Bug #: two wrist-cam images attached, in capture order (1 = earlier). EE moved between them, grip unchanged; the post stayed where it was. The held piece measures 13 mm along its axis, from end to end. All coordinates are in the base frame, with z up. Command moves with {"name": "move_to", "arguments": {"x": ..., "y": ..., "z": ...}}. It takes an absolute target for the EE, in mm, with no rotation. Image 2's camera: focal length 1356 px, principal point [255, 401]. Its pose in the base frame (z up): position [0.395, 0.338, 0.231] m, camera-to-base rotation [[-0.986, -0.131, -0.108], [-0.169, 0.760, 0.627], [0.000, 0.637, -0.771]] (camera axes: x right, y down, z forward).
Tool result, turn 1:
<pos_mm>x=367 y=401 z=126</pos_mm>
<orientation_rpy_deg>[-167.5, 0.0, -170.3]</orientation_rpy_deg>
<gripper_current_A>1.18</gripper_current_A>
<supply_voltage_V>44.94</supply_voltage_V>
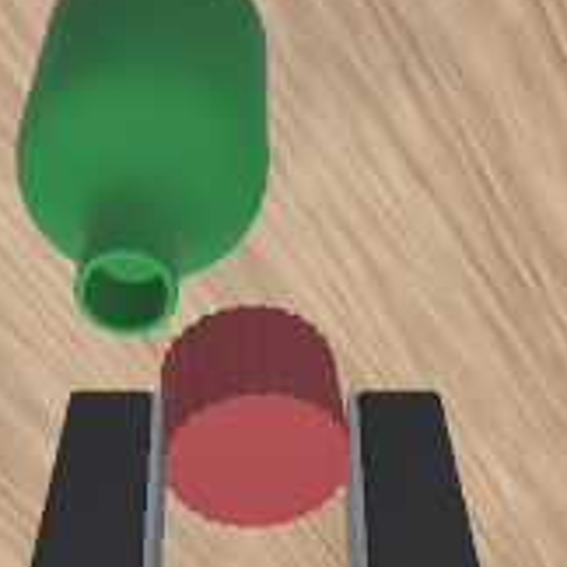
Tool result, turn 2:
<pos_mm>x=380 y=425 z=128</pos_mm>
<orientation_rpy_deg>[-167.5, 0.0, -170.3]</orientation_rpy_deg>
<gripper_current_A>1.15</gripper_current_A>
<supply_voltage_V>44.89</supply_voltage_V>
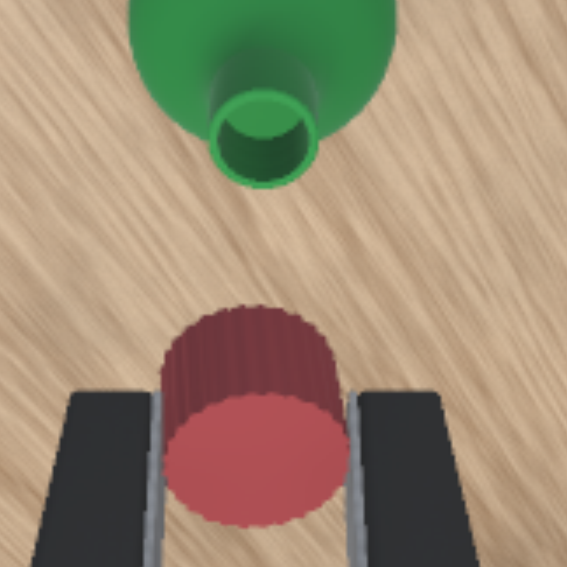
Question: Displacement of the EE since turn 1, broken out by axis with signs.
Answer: x=13 y=24 z=2

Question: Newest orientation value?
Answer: [-167.5, 0.0, -170.3]
